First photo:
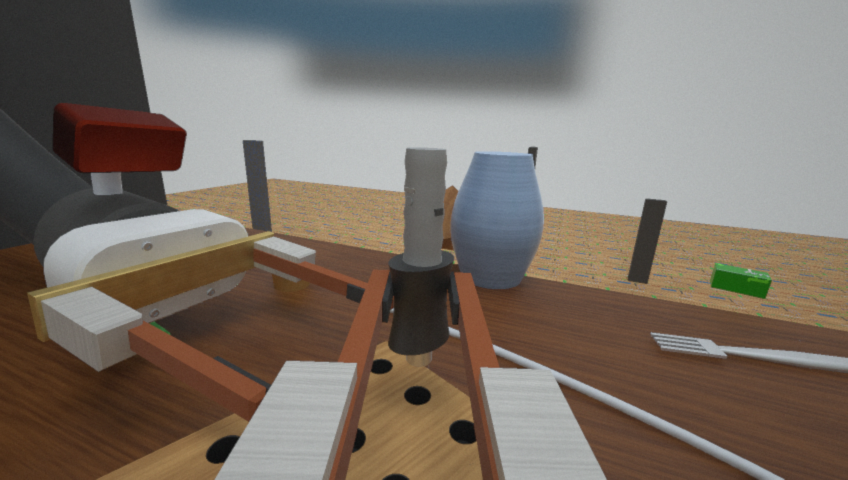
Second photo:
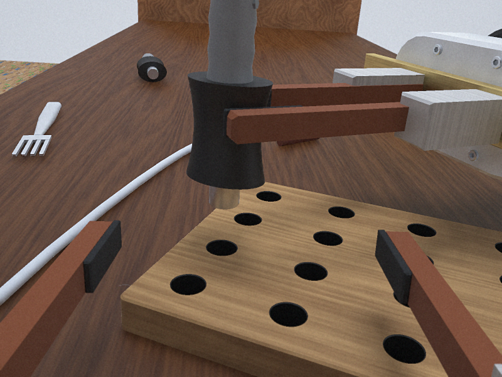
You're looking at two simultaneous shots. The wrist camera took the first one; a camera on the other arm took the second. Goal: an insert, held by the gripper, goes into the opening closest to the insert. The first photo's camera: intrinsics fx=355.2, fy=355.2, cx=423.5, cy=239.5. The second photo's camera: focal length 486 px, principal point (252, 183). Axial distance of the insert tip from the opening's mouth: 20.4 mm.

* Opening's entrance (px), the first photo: (417, 395)
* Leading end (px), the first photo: (418, 358)
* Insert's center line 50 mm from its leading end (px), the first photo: (422, 257)
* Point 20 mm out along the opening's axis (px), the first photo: (418, 359)
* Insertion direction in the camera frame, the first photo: [-0.03, 0.95, 0.30]
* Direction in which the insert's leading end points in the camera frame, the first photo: [-0.03, 0.95, 0.30]
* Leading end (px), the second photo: (223, 203)
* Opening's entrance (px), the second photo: (221, 247)
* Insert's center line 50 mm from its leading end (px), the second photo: (229, 76)
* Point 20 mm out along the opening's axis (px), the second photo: (223, 203)
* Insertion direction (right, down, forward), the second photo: [-0.07, 0.92, 0.39]
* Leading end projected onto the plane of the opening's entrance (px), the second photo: (221, 247)
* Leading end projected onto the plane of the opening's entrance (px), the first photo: (417, 395)
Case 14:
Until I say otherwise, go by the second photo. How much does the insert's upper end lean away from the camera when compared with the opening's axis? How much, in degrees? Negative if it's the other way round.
0
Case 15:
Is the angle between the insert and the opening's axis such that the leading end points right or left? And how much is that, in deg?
0 deg
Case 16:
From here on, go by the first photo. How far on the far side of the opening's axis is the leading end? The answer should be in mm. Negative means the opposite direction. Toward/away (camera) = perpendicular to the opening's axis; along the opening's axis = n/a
0
